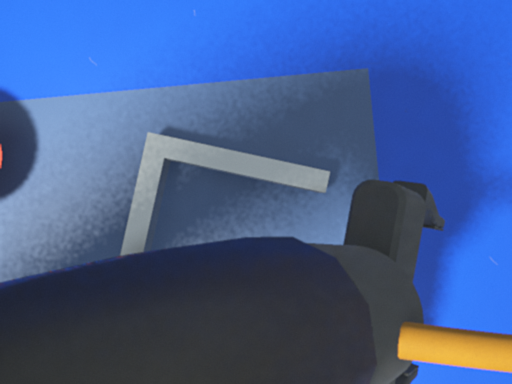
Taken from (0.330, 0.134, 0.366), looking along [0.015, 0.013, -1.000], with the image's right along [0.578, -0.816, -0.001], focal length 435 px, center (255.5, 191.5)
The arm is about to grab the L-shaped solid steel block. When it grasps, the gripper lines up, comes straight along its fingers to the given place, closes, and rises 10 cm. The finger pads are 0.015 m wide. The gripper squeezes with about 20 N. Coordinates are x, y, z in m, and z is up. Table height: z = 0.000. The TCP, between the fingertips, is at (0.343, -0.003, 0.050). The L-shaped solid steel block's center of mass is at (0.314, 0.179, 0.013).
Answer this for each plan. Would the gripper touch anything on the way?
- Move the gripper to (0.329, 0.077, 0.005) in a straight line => Yes
